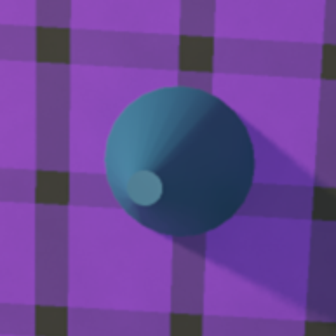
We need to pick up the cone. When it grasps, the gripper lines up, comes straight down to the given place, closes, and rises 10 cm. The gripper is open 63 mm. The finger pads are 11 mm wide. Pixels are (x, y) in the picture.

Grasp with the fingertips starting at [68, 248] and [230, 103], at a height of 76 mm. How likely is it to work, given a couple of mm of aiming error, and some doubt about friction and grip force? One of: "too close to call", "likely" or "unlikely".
too close to call
